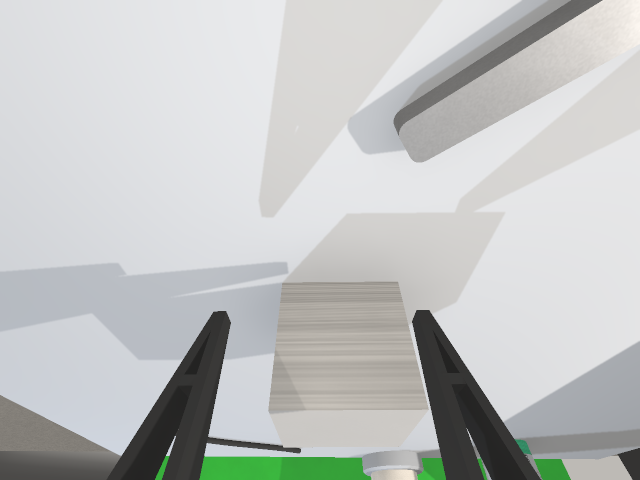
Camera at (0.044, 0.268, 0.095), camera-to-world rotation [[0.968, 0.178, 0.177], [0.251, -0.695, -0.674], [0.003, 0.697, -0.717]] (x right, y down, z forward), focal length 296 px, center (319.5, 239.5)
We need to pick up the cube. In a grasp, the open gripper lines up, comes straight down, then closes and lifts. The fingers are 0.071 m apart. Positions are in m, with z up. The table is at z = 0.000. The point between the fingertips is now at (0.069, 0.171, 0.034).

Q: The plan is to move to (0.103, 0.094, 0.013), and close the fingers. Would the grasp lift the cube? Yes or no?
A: Yes
